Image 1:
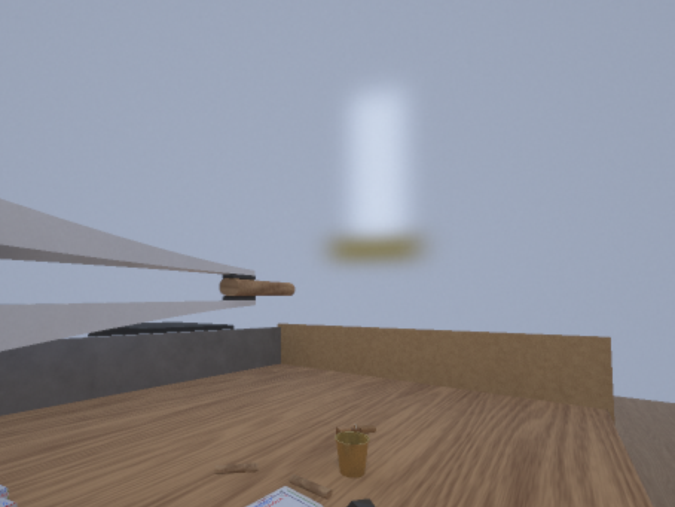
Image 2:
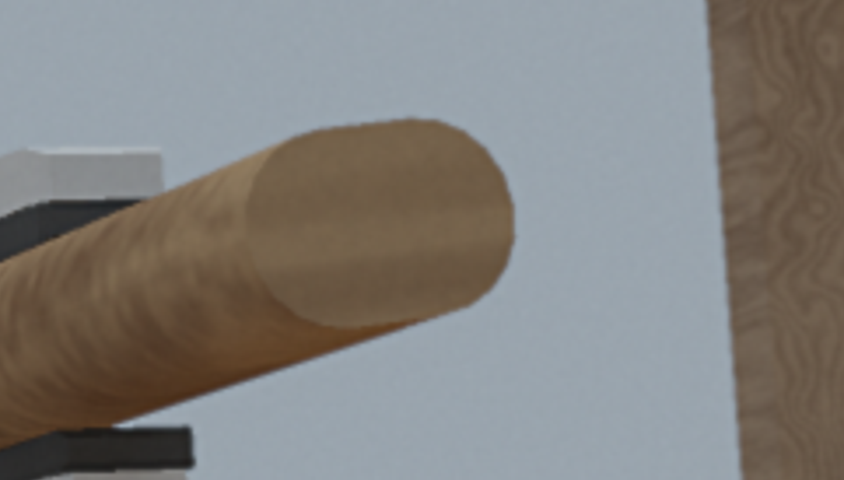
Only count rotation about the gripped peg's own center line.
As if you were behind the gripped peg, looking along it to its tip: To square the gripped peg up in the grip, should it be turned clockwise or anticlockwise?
Anticlockwise
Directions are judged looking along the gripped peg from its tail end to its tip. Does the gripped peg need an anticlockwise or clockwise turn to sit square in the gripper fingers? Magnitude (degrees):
Anticlockwise, 5°
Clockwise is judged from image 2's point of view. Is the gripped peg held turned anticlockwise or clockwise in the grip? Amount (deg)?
Anticlockwise, 5°
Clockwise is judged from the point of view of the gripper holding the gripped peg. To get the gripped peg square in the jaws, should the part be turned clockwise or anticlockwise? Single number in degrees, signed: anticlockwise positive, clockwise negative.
5
